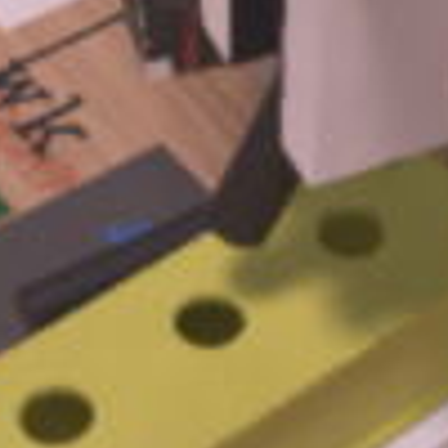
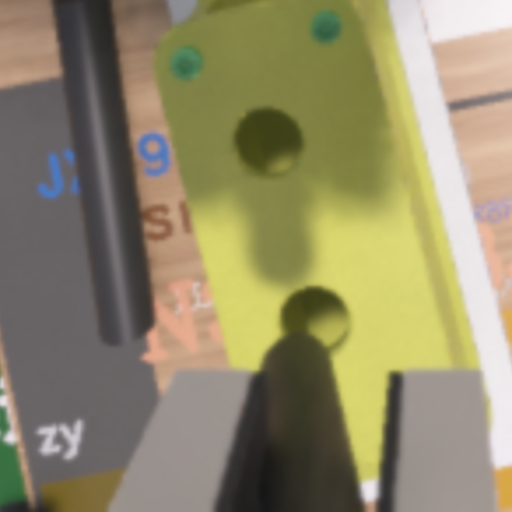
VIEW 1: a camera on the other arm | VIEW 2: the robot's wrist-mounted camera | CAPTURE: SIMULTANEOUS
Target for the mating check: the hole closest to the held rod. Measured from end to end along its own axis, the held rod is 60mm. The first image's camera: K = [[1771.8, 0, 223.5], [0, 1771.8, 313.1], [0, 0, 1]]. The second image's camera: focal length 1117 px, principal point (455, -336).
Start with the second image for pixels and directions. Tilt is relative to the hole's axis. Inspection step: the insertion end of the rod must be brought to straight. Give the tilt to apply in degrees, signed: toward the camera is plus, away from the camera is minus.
20°

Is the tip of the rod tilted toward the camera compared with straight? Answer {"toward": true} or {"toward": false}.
{"toward": false}

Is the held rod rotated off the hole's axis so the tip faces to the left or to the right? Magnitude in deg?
left, 6°

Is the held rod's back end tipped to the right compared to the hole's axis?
yes

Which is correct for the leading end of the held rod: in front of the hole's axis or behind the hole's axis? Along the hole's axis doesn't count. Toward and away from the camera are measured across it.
in front

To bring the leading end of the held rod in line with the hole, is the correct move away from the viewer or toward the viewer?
away
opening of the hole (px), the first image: (209, 318)
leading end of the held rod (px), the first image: (237, 221)
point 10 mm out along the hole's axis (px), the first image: (208, 273)
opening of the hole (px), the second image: (313, 323)
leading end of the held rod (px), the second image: (296, 374)
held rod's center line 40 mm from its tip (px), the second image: (310, 495)
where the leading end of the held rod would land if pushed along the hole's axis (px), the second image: (314, 291)
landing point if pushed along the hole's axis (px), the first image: (240, 308)

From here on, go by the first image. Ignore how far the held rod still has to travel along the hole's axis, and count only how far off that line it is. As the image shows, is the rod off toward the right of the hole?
Yes

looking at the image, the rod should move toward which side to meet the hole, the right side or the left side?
the left side
